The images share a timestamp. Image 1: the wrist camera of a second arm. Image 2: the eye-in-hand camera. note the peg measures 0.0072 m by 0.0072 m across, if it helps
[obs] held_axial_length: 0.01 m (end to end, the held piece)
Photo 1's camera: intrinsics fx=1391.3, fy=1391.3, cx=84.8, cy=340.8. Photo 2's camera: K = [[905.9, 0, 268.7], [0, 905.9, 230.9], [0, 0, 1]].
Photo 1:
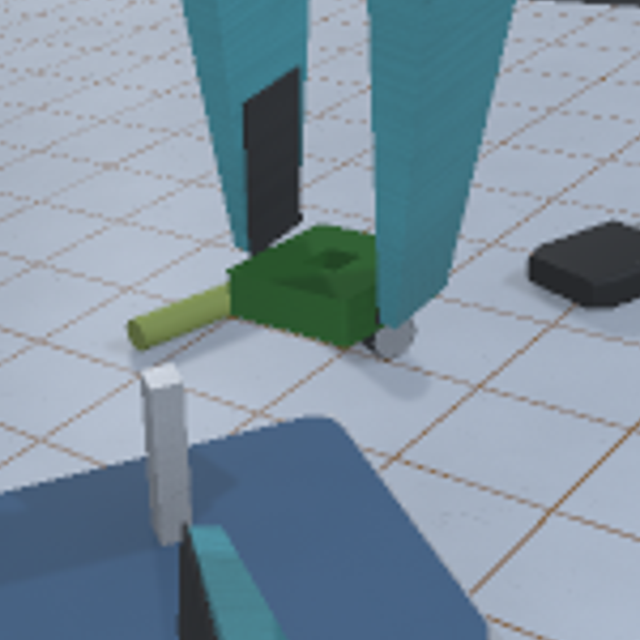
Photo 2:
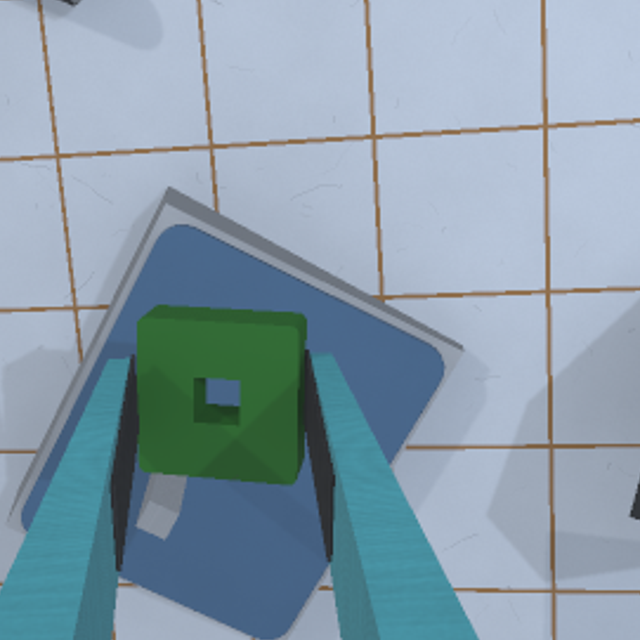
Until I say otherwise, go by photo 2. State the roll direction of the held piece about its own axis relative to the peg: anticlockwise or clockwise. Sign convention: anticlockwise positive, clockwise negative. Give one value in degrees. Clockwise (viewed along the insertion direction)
+27
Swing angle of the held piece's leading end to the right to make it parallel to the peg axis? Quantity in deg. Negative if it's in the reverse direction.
-10
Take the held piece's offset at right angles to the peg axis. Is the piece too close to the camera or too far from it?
Too close
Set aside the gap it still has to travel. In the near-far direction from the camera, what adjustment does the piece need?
Move it farther from the camera.
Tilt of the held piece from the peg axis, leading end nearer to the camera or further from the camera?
Further
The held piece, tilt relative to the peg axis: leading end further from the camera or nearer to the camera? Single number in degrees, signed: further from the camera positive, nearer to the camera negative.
+3
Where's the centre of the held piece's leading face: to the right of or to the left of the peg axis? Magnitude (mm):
9 mm right
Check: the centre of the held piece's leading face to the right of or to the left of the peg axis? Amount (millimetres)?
9 mm right
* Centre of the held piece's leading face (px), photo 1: [334, 305]
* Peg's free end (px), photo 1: [161, 376]
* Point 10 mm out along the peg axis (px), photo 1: [159, 336]
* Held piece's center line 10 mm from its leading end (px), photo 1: [331, 260]
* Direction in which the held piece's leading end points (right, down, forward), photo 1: [0.13, 0.90, 0.41]
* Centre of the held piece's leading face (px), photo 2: [228, 383]
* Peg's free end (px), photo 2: [157, 520]
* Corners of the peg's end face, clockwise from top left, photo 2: [149, 500], [179, 514], [165, 539], [135, 526]
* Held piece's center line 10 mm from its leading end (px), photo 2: [216, 401]
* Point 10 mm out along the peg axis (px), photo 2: [150, 547]
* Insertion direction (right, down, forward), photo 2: [0.02, -0.25, 0.97]
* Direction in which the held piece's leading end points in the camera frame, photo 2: [0.18, -0.17, 0.97]
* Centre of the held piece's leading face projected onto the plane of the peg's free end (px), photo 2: [230, 371]
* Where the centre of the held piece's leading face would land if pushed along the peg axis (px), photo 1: [333, 330]
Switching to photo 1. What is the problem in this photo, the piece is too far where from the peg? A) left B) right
B
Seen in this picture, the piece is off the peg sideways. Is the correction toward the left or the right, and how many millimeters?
Toward the left, 36 mm
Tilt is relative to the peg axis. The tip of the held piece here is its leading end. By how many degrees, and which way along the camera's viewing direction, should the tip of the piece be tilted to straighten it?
10° away from the camera
